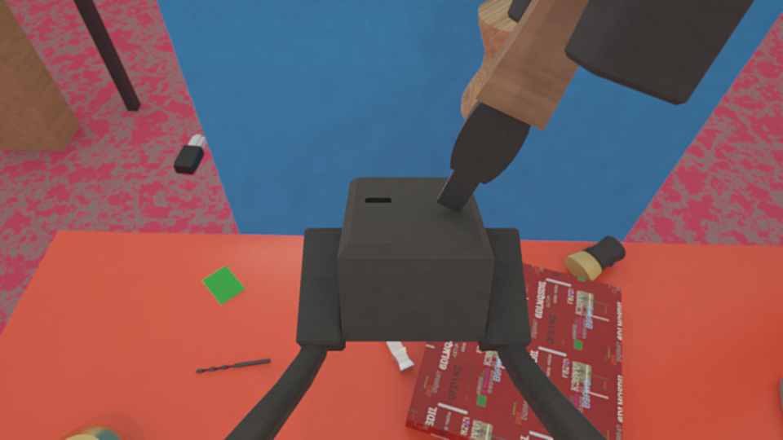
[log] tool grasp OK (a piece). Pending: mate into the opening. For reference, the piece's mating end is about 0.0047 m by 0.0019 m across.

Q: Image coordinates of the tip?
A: (449, 204)

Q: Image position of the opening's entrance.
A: (378, 200)

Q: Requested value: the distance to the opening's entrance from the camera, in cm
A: 8.9 cm

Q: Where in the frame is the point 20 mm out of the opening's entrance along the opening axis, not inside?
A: (376, 93)

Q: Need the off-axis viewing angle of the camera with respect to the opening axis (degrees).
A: 62 deg

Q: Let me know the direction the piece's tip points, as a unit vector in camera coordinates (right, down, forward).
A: [-0.25, 0.55, 0.80]

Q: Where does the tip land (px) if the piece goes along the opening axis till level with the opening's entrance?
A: (448, 210)

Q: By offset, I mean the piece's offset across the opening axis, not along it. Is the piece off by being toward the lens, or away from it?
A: Toward the lens, 3 mm.

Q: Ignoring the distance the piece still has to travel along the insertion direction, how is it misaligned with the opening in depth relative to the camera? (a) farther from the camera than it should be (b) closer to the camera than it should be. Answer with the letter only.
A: b

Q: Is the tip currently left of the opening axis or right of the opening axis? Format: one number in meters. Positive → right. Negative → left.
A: 0.013

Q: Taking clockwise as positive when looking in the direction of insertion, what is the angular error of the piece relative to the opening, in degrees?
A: 17°

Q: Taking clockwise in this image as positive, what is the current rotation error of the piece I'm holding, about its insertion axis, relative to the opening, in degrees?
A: +17°

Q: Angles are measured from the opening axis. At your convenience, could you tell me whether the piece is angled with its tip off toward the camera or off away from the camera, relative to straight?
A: Away

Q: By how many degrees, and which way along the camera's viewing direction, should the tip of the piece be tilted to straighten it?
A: 24° toward the camera
